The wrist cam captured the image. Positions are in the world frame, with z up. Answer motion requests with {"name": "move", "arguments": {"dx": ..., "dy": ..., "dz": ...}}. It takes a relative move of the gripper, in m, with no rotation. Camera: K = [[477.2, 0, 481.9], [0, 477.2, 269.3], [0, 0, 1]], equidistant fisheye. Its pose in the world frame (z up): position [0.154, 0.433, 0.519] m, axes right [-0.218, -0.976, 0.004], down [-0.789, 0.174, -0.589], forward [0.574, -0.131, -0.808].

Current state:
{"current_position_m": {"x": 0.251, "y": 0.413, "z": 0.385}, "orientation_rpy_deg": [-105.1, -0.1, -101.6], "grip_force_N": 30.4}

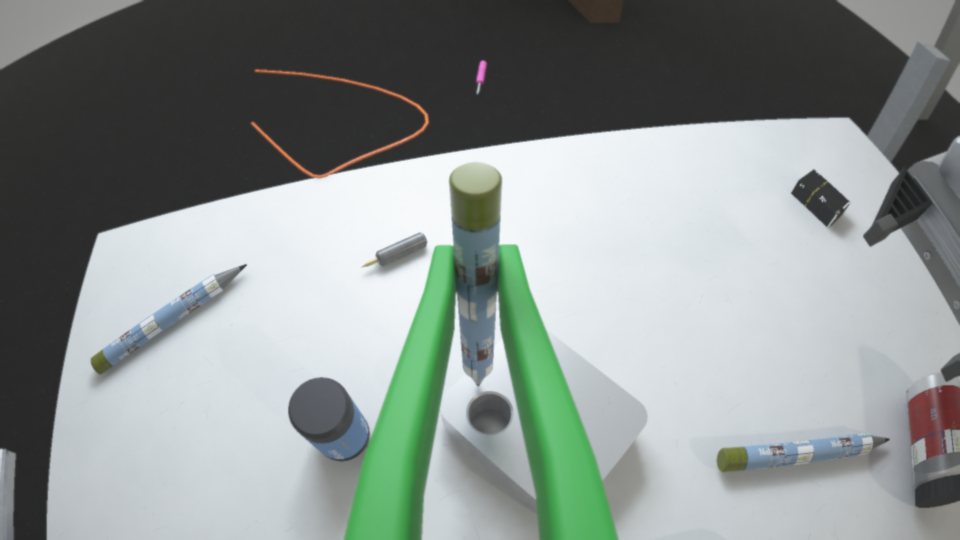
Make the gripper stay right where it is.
{"name": "move", "arguments": {"dx": 0.000, "dy": 0.000, "dz": 0.000}}
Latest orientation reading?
[-105.1, -0.1, -101.6]
